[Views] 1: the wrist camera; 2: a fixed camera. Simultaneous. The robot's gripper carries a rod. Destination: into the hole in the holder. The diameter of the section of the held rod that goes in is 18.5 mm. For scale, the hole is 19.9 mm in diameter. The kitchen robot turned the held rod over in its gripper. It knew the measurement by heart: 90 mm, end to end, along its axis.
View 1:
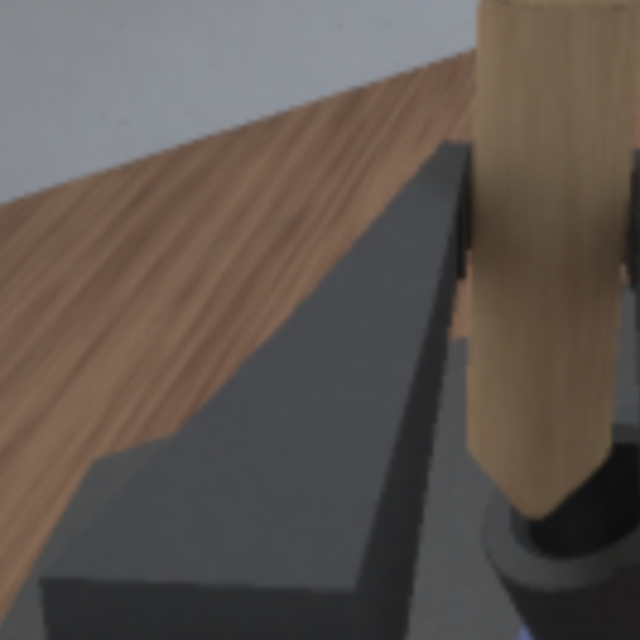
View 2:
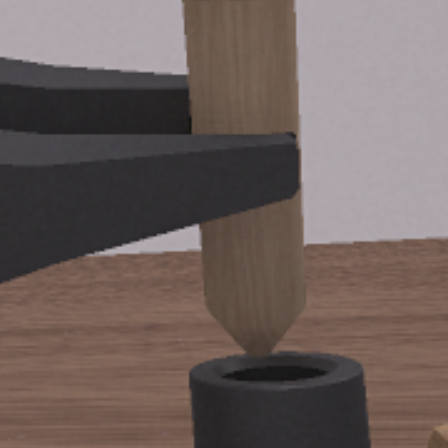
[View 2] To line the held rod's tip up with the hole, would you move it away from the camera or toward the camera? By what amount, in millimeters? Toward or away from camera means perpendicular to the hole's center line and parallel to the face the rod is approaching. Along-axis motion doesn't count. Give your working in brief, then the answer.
View 2: leading end at [257, 349], hole at [274, 367]
View 1: leading end at [535, 503], hole at [589, 488]
Let g be the gap along the axis, d the offset away from view 2's camera, and s the offset to the right in view 2
s ≈ -2.7 mm
In view 2 it looks 3.4 mm out along the axis: 0.98 g + 0.2 d = 3.4
In view 1 it looks -7.2 mm across the axis (right is positive): -0.91 d + 0.4 s = -7.2
Solving: g = 2.1 mm, d = 6.7 mm
So: 6.7 mm toward
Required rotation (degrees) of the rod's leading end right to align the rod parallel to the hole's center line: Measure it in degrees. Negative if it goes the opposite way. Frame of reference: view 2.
2
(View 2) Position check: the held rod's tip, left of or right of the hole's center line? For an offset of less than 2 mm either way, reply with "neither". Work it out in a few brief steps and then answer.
Leading end at [257, 349], hole at [274, 367]
Gap along the axis ≈ 2.2 mm
Pushed straight in, it lands at [258, 361]
Its miss has a component of 14.9 px left
Scale that way ≈ 5.43 px/mm
Offset = 14.9 / 5.43 = 2.7 mm
So: left
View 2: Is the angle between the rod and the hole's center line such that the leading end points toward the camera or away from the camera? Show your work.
If it were straight, the rod would be seen about 79° from end-on
It's seen about 54° from end-on
Its tail end leans 79 - 54 = 25° toward the camera, so its leading end points away from the camera
So: away
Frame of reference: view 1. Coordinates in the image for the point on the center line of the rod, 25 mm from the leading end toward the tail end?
[543, 343]
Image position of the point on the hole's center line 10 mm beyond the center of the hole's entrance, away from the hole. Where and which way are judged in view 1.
[560, 430]
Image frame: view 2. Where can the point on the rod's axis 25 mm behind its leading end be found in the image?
[251, 235]
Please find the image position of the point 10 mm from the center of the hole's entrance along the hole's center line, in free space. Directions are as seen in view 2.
[269, 312]
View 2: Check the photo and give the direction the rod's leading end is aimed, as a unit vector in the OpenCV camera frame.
[0.12, 0.93, 0.36]
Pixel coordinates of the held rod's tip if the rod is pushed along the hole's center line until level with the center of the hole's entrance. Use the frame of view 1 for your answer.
[541, 515]
